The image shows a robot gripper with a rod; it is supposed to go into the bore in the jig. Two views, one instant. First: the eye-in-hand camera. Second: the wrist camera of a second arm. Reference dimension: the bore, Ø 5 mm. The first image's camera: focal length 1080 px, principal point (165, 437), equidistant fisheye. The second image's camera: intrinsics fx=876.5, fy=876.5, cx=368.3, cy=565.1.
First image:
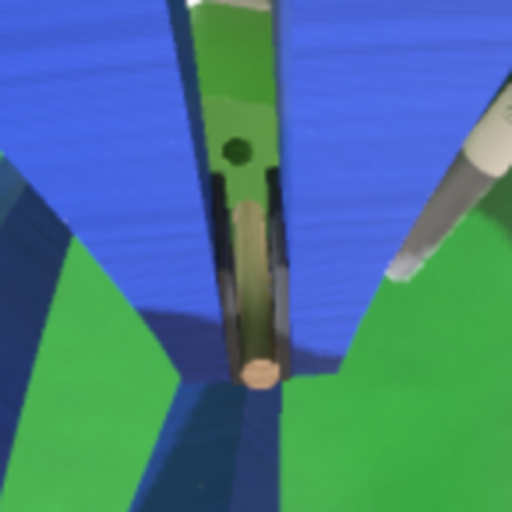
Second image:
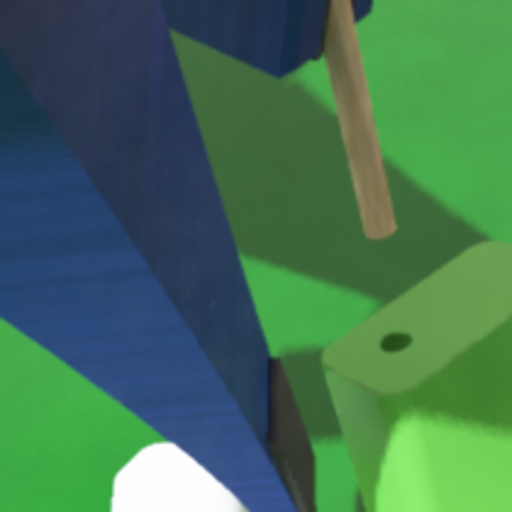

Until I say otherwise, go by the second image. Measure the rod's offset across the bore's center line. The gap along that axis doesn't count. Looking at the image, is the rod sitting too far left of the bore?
No
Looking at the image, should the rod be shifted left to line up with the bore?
Yes
